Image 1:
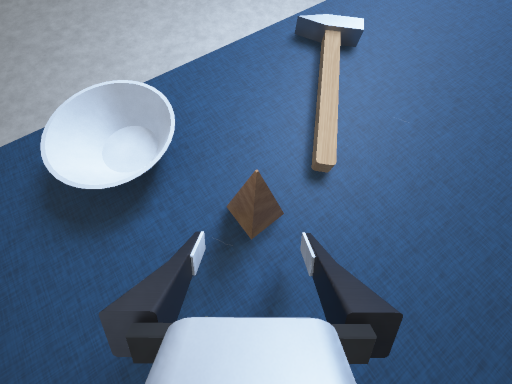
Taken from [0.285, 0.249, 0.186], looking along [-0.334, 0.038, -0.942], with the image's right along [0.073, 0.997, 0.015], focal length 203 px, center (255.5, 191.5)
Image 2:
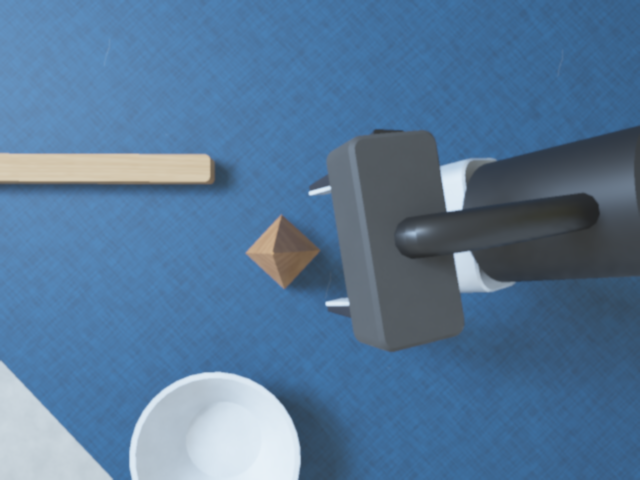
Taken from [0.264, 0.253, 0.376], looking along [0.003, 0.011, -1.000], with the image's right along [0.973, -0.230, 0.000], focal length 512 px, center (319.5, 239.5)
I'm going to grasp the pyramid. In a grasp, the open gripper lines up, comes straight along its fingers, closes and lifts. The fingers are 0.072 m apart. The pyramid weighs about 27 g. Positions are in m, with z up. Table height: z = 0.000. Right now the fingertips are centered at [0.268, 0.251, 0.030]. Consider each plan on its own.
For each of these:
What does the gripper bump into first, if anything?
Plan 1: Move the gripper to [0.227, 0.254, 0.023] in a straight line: Nothing
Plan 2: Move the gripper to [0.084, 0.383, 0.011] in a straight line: The pyramid
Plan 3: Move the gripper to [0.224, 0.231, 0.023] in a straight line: The pyramid
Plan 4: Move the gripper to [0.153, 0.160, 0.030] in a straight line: The pyramid
